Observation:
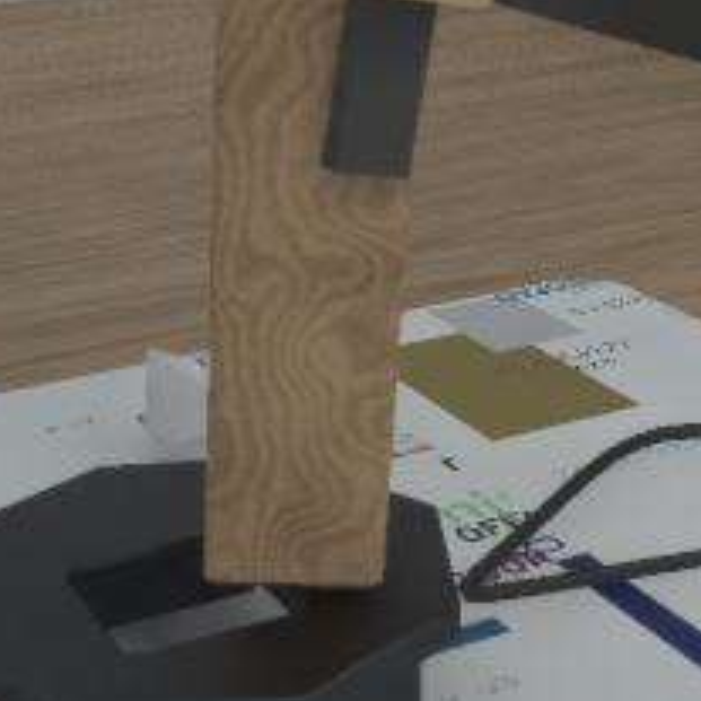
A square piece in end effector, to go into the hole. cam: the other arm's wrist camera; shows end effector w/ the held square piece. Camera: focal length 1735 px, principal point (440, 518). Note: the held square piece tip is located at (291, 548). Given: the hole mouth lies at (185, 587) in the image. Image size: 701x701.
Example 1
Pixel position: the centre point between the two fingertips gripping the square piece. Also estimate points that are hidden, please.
(304, 141)

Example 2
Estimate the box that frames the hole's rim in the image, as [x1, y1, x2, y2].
[64, 529, 312, 653]

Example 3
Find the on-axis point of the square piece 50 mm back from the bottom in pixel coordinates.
(304, 268)

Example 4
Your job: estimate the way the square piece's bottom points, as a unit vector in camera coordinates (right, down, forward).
[-0.08, 0.90, 0.43]

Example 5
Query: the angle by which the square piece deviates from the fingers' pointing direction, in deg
7.8°

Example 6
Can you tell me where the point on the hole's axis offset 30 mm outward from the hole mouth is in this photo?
(171, 421)

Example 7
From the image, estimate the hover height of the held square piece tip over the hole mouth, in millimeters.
2.2 mm

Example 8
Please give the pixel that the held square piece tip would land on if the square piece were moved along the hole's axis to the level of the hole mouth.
(292, 559)

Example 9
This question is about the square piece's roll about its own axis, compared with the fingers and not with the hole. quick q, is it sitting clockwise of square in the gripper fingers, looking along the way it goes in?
yes

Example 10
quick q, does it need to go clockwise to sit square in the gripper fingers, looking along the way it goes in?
no

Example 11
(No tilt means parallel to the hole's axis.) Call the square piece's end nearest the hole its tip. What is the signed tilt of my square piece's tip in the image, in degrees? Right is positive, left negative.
-5.2°

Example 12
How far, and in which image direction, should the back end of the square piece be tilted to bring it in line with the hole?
5.2° to the left

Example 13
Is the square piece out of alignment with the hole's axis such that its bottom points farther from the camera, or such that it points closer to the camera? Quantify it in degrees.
farther, 0.1°

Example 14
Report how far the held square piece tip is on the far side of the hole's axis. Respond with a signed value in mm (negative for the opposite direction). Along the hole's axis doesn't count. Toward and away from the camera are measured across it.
7.1

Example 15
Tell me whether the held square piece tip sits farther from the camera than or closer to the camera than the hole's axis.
farther

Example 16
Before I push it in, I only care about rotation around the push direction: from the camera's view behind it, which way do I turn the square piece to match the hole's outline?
Counterclockwise

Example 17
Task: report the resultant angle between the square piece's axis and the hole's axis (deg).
5.2°
